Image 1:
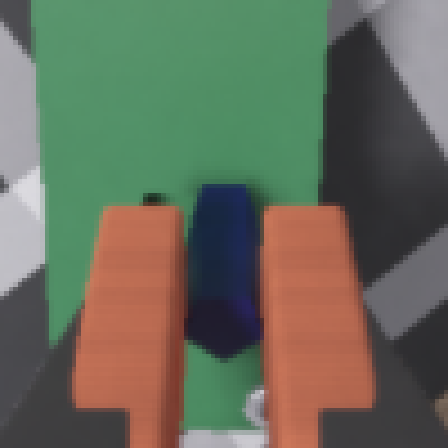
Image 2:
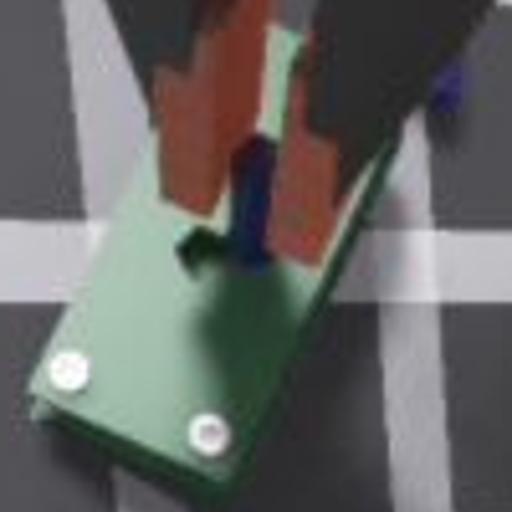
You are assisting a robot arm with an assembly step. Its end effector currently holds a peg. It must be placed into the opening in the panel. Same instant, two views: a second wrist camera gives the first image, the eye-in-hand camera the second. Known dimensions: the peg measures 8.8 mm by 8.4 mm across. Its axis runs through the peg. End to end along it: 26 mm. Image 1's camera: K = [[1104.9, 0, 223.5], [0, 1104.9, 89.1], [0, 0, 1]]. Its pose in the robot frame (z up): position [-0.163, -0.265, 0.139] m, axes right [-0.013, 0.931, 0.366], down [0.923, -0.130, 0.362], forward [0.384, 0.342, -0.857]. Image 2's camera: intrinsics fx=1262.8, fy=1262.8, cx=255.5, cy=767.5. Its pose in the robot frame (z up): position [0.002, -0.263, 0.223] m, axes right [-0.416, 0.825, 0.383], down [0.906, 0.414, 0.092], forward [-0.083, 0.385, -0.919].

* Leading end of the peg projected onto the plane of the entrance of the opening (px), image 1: [224, 200]
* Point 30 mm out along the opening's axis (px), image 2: [203, 153]
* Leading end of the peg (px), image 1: [224, 209]
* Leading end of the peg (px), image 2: [253, 245]
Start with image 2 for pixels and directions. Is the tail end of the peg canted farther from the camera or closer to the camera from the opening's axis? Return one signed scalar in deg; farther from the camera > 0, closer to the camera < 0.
-1
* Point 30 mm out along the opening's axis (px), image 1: [150, 361]
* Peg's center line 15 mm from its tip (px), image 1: [224, 271]
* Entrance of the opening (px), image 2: [205, 253]
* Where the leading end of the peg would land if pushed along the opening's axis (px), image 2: [253, 252]
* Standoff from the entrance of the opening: 0.002 m
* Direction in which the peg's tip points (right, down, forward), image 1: [0.00, -0.39, 0.92]
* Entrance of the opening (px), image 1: [169, 223]
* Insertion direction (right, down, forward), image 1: [0.03, -0.38, 0.92]
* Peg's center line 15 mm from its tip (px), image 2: [258, 199]
